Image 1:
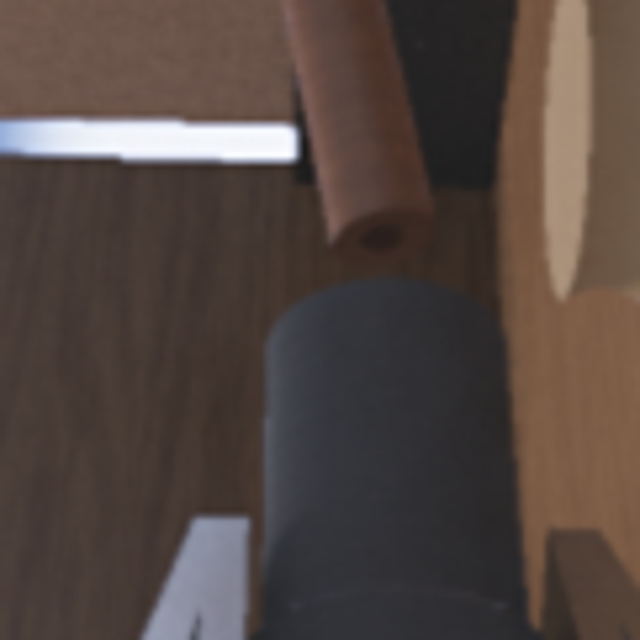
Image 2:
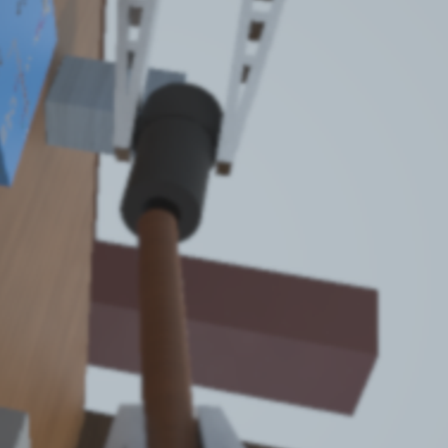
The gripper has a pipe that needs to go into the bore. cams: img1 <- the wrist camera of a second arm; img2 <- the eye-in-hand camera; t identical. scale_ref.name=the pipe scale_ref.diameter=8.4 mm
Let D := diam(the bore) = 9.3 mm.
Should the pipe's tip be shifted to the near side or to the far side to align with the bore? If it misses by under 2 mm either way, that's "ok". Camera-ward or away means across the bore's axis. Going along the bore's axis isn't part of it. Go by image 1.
Far side
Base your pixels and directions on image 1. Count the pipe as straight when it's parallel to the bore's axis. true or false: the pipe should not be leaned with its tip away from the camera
true
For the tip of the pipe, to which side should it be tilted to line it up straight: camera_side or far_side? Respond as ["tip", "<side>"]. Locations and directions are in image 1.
["tip", "camera_side"]
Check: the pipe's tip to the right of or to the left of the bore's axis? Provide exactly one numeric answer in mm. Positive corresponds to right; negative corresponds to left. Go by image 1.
0.1
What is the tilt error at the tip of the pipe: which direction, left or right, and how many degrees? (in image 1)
Right, 9°
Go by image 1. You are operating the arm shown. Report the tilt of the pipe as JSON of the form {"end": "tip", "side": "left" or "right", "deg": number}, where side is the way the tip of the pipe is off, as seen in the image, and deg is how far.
{"end": "tip", "side": "right", "deg": 9}
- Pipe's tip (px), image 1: (385, 237)
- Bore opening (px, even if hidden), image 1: (387, 351)
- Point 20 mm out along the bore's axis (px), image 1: (381, 158)
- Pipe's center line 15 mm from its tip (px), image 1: (351, 86)
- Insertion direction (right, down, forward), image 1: [-0.03, 0.76, -0.65]
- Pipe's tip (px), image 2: (156, 226)
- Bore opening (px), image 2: (160, 213)
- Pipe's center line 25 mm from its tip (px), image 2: (160, 297)
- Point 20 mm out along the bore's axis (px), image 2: (146, 273)
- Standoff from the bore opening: 8.7 mm
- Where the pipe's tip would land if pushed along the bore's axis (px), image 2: (162, 202)
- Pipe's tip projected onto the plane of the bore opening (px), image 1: (387, 326)
